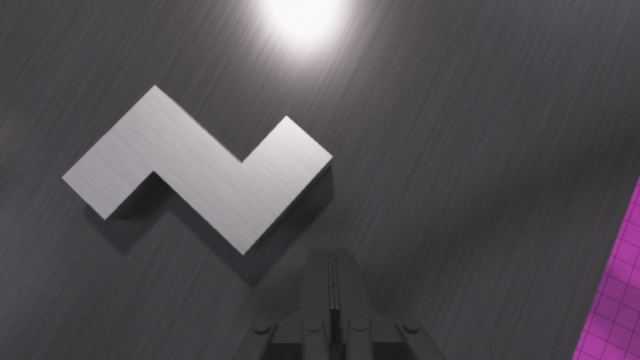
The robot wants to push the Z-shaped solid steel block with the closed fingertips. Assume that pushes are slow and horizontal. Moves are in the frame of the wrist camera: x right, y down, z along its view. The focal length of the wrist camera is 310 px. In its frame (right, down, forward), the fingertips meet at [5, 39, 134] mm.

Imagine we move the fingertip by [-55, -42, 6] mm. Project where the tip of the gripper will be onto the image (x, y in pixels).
[208, 174]

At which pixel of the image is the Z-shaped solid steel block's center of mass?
[204, 170]

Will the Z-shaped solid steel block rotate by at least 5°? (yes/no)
no
